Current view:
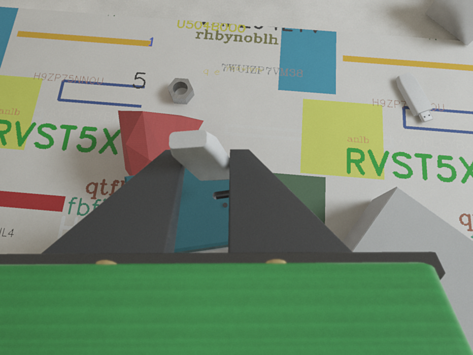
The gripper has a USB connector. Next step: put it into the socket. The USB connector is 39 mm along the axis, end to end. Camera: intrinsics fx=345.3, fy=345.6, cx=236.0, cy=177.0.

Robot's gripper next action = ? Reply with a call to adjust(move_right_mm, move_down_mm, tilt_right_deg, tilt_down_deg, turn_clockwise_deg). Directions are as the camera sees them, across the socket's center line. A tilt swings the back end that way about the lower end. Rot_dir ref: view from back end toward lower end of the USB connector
adjust(0.6, 3.5, 11, 0, -8)
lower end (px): [220, 177]
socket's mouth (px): [223, 194]
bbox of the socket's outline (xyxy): [212, 189, 234, 199]
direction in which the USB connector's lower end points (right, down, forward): [0.18, 0.26, 0.95]
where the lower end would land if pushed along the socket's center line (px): [222, 186]
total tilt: 11 degrees
